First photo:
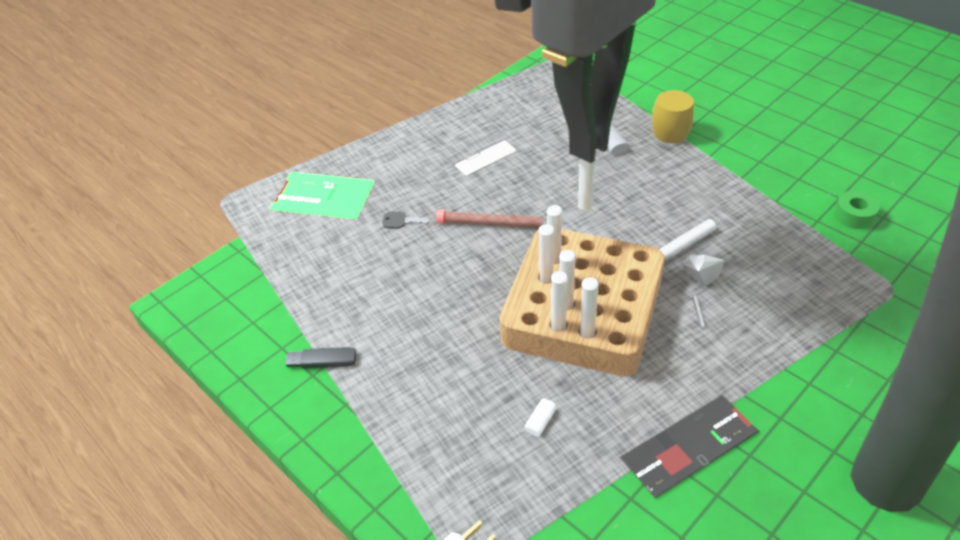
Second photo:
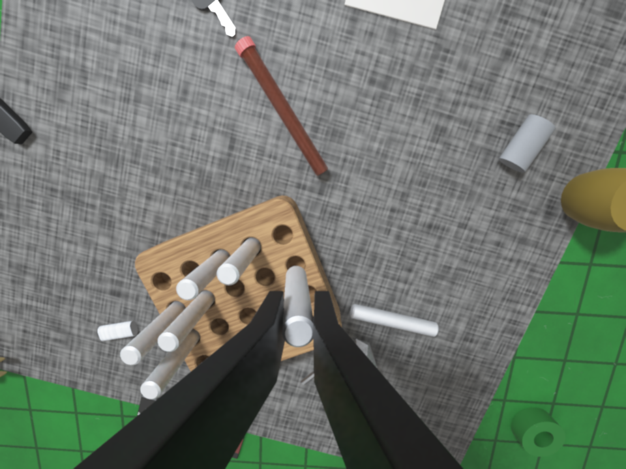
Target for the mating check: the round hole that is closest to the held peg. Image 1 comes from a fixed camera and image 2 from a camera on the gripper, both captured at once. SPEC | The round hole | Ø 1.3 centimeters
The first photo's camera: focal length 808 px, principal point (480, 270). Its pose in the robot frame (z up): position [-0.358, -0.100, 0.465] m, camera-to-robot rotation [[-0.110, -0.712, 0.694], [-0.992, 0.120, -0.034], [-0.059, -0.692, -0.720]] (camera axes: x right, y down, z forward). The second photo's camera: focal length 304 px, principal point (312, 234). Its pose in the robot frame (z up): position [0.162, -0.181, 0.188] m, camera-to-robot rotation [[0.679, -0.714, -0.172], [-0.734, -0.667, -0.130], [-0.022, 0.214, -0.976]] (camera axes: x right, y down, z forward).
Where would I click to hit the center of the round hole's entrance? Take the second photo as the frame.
(295, 265)
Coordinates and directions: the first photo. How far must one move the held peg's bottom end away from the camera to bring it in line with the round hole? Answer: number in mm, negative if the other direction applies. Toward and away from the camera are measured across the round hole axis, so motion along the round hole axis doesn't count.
-6.1
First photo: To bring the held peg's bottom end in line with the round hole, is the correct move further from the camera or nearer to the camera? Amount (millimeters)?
6.1 mm nearer
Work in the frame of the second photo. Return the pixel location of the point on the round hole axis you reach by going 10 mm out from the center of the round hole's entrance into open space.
(294, 270)
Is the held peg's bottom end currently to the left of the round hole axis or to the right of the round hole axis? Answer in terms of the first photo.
Left
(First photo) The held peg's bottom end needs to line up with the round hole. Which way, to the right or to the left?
Right
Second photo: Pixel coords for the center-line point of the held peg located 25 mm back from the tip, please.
(296, 290)
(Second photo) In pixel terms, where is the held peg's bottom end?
(296, 275)
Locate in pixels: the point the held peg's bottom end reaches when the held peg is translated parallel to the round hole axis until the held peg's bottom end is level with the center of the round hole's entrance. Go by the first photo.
(583, 239)
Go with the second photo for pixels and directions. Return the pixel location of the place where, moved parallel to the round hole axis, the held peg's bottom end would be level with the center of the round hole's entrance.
(300, 256)
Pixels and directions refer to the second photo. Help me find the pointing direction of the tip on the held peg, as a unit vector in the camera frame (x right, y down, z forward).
[-0.07, -0.15, 0.99]
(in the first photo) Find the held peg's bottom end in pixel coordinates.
(585, 207)
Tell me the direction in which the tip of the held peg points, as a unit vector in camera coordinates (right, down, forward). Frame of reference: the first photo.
[0.05, 0.77, 0.64]
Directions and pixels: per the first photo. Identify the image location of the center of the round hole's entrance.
(587, 244)
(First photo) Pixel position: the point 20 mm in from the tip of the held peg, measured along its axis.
(585, 186)
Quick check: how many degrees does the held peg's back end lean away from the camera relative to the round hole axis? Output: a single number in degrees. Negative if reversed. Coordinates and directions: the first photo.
6
